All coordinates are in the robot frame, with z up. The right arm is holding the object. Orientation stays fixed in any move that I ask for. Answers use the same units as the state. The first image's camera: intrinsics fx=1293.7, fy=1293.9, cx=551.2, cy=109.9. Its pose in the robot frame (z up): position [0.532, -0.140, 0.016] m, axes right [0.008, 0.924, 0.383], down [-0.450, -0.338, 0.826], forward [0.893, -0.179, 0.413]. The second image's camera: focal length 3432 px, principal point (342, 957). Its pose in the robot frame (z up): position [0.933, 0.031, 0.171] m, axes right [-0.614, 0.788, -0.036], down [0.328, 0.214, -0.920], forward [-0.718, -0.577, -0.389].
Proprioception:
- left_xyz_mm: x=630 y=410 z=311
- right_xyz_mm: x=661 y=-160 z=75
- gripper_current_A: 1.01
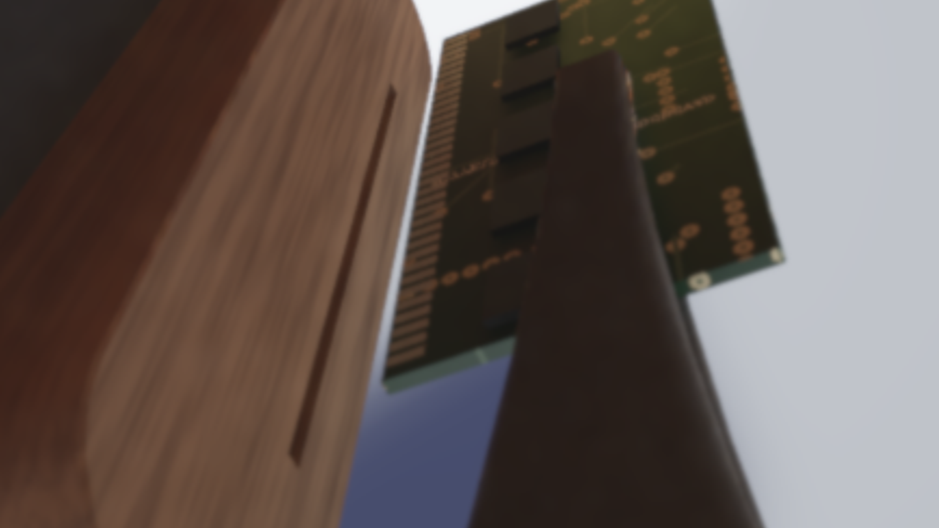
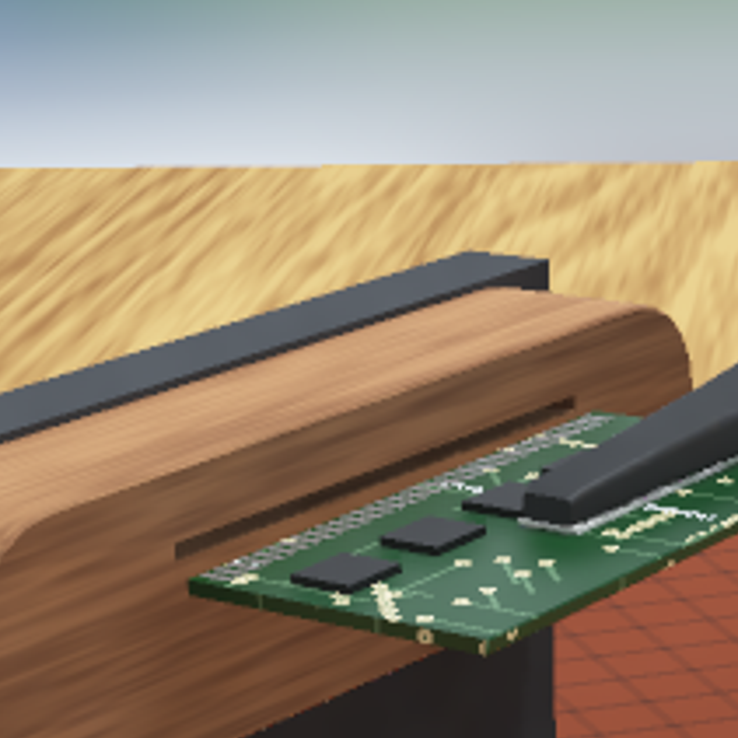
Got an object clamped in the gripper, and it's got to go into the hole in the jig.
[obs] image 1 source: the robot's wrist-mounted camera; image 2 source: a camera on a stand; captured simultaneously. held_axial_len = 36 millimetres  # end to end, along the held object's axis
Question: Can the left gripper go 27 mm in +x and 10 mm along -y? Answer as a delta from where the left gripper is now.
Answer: x=27 y=-10 z=0
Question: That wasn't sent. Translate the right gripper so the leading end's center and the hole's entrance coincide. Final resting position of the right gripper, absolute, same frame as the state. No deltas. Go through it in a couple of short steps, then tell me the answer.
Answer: Now at x=661 y=-160 z=75
Move by x=-7 y=-7 z=0
x: 661 - 7 = 654
y: -160 - 7 = -167
z: 75 + 0 = 75
=> x=654 y=-167 z=75
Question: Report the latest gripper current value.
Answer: 1.01 A
